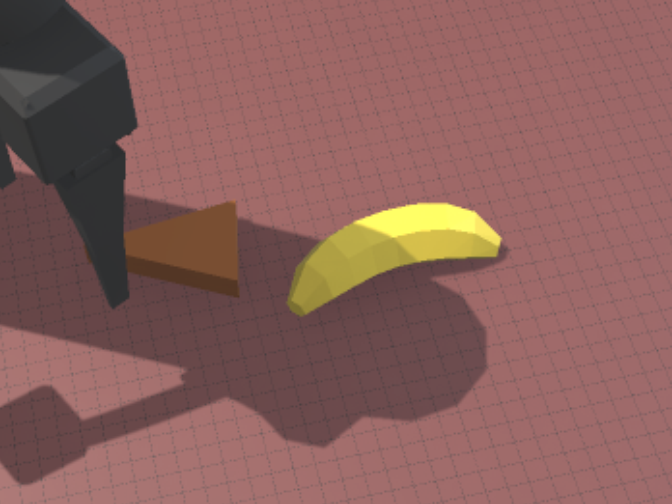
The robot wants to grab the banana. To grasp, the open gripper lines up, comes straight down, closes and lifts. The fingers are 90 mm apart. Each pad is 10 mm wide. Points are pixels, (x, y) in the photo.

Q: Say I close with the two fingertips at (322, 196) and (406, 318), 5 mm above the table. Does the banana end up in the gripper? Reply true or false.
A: true
